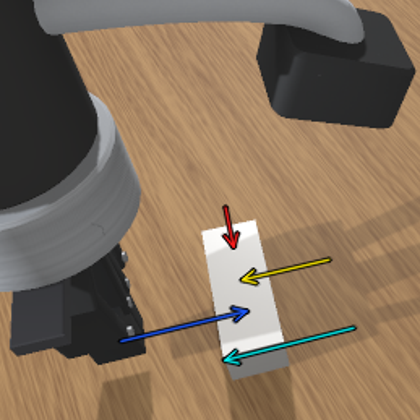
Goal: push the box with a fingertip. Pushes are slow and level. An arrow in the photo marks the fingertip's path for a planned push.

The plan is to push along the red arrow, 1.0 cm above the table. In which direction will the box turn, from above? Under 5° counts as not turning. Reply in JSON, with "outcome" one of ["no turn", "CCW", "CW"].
{"outcome": "no turn"}
